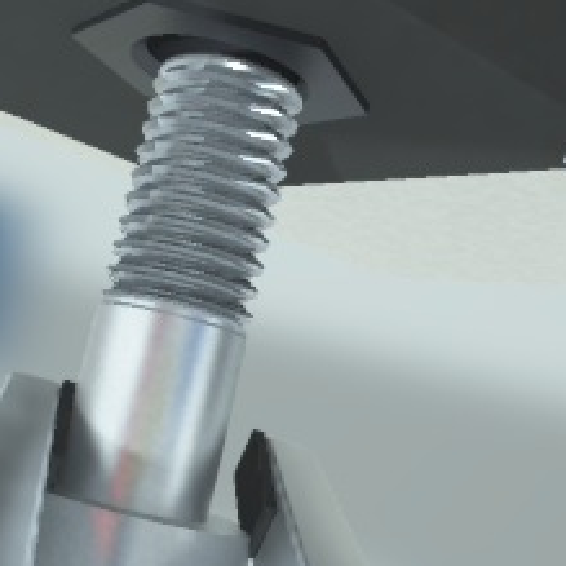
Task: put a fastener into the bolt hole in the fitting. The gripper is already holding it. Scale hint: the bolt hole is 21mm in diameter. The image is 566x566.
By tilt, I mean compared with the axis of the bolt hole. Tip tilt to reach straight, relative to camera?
3° toward the camera.
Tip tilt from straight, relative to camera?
3° away from the camera.
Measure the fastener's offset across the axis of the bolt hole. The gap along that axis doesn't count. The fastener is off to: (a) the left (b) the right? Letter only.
b
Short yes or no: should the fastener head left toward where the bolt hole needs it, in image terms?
Yes
